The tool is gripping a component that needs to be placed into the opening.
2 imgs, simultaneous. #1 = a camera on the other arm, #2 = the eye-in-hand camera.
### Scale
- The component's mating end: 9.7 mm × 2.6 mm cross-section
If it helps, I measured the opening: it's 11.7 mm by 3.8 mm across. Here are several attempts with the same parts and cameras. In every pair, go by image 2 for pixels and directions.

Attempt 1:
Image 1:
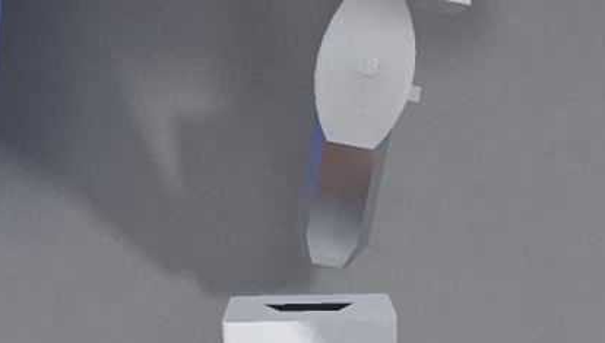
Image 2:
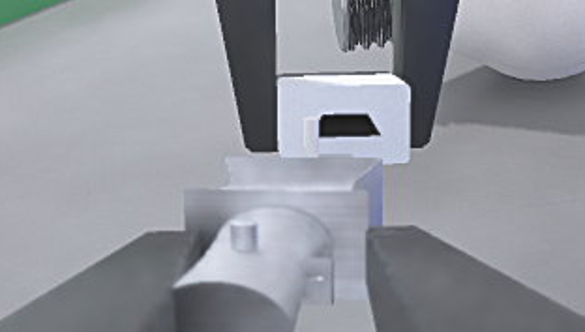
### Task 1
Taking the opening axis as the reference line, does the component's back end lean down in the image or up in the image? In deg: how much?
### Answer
0°

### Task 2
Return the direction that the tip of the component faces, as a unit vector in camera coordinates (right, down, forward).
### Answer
[0.17, -0.19, 0.97]

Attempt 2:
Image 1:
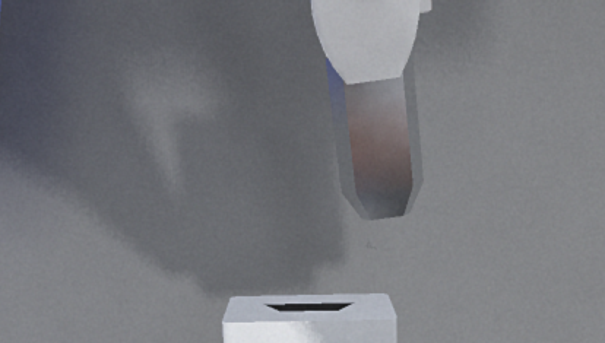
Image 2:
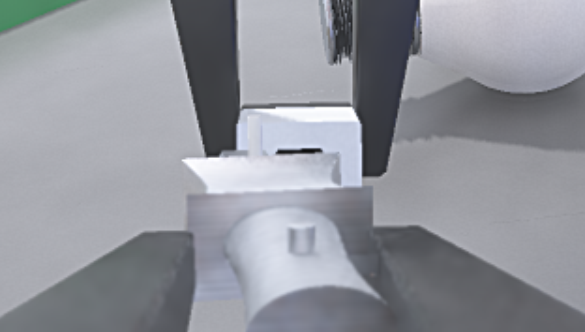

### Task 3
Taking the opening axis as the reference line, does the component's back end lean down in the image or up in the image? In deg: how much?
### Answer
0°

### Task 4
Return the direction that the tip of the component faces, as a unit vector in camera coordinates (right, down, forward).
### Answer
[-0.11, -0.20, 0.97]

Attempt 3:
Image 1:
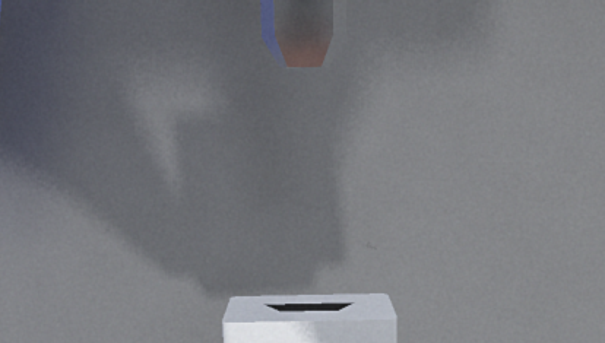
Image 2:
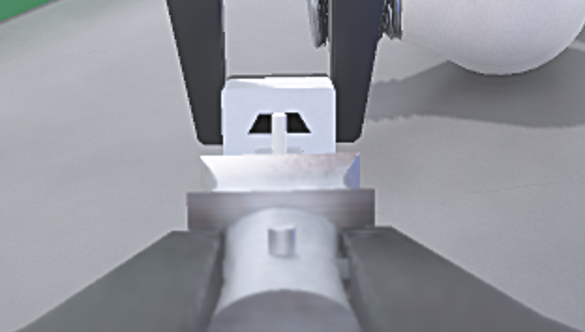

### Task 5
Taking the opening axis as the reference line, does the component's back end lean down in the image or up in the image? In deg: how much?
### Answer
0°

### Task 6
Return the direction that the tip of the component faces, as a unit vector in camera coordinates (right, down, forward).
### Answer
[0.00, -0.21, 0.98]

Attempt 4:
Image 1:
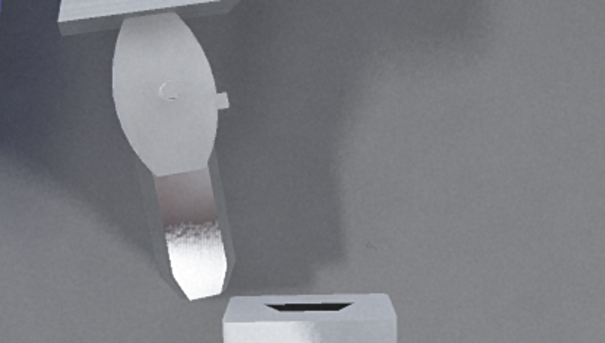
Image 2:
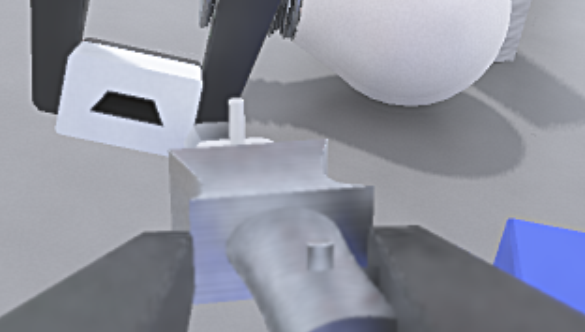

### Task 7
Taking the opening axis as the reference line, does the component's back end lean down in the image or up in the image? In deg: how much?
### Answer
3° down

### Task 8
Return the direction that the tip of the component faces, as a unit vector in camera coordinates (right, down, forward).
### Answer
[-0.20, -0.28, 0.94]

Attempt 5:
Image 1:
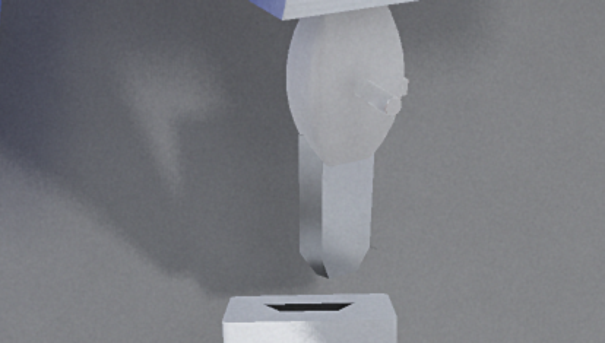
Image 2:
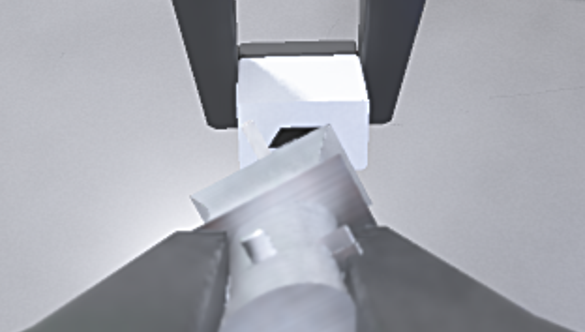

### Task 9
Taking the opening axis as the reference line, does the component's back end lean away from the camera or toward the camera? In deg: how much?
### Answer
20° toward

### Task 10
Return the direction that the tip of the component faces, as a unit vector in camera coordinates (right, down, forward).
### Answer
[0.00, -0.21, 0.98]
